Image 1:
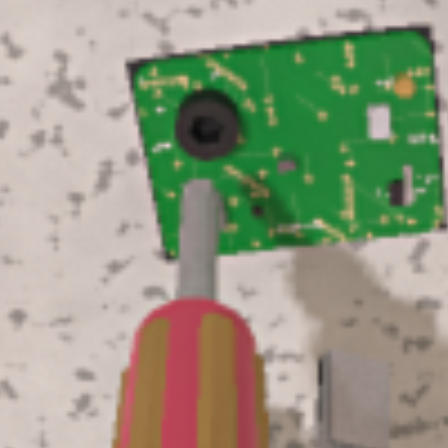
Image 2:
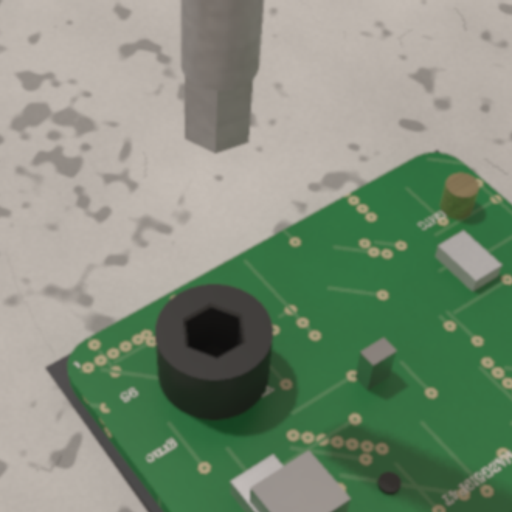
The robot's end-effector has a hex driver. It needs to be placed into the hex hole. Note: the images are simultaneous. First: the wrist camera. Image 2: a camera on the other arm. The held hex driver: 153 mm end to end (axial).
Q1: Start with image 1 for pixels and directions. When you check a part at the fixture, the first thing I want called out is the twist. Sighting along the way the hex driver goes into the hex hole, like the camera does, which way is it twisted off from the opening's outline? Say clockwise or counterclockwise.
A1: clockwise

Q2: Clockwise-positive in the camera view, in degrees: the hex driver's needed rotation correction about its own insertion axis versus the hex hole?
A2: -9.5°
